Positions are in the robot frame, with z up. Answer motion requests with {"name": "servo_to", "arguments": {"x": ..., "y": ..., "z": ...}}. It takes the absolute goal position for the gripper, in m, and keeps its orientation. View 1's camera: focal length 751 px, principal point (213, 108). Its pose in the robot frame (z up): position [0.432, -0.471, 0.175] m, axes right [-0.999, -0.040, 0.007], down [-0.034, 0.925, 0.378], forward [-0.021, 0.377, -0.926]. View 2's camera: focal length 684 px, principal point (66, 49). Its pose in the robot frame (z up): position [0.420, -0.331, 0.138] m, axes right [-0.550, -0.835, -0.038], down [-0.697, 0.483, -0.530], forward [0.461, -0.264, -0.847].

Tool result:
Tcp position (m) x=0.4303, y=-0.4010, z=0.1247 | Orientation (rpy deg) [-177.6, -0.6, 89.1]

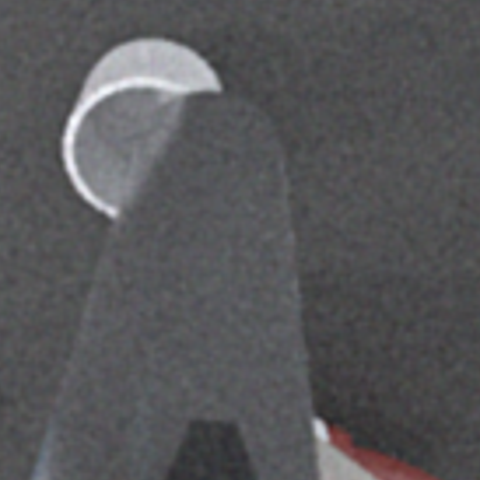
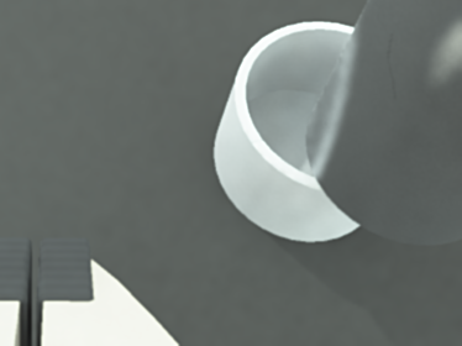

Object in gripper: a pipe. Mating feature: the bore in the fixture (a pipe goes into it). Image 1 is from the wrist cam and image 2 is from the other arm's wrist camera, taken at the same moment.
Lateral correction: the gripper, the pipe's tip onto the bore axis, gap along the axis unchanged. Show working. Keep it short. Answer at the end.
Now at x=0.4303, y=-0.4010, z=0.1247
Move by x=0.0140, y=0.0006, z=0.0000
x: 0.4303 + 0.0140 = 0.4443
y: -0.4010 + 0.0006 = -0.4004
z: 0.1247 + 0.0000 = 0.1247
Final answer: {"name": "servo_to", "arguments": {"x": 0.4443, "y": -0.4004, "z": 0.1247}}
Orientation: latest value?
[-177.6, -0.6, 89.1]
